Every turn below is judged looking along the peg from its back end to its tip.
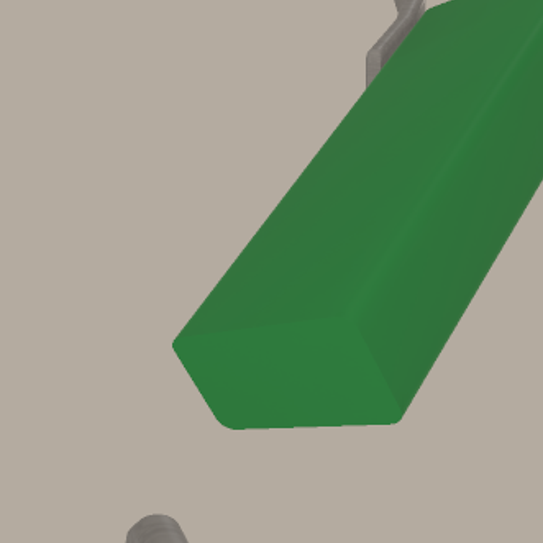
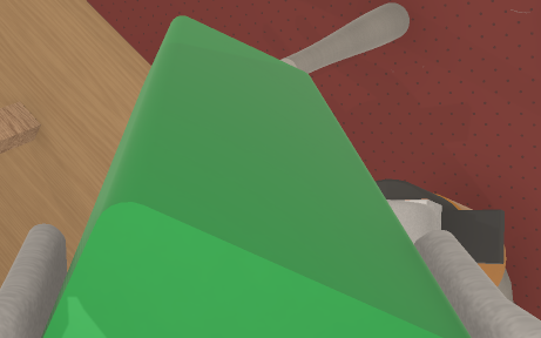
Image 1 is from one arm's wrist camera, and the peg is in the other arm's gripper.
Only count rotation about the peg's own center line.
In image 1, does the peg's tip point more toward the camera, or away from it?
toward
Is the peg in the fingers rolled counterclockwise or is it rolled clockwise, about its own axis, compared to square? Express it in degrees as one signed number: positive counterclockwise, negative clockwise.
-24.2
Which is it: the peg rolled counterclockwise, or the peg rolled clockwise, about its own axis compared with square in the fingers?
clockwise
